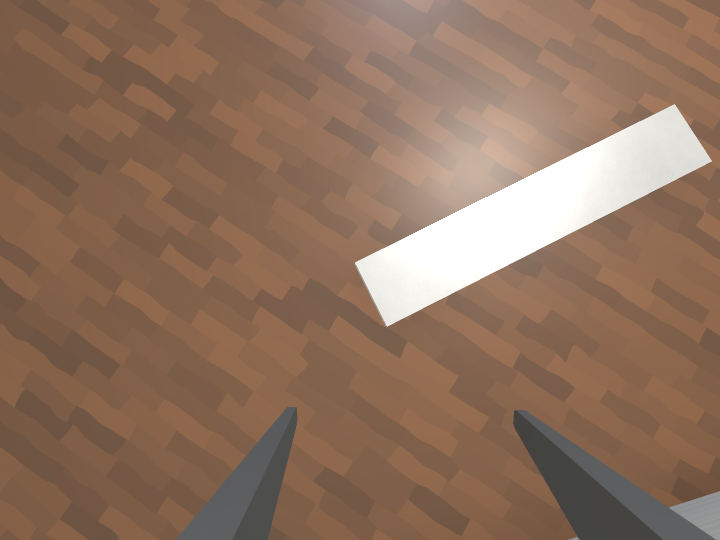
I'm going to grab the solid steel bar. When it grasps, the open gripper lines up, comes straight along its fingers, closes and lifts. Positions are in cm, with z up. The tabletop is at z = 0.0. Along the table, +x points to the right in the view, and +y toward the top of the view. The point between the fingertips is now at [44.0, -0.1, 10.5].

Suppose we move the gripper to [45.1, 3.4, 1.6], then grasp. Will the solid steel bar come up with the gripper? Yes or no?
No

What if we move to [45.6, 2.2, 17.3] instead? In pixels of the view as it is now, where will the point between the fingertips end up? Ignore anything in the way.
[557, 386]

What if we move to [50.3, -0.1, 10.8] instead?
[595, 418]

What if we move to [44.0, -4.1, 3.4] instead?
[389, 453]

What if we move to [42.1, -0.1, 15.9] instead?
[343, 499]

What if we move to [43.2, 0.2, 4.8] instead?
[376, 375]

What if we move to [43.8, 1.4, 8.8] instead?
[393, 363]

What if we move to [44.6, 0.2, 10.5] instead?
[424, 406]
